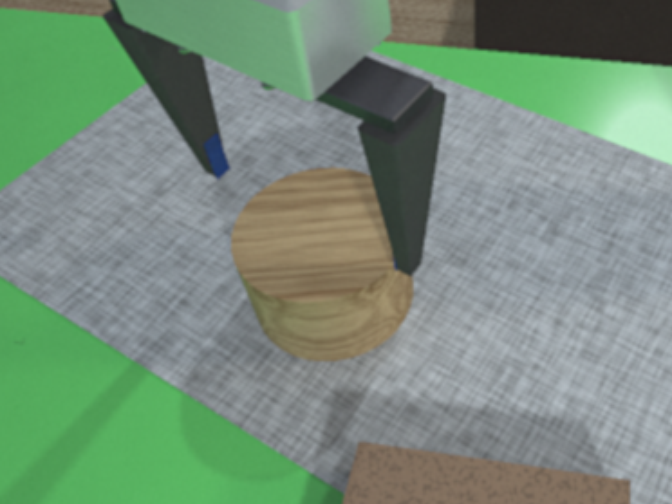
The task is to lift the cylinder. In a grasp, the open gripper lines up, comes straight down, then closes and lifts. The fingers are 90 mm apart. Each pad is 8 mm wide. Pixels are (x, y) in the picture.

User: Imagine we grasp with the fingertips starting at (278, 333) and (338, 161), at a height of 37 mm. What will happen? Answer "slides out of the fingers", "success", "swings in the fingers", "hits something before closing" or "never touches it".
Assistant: success
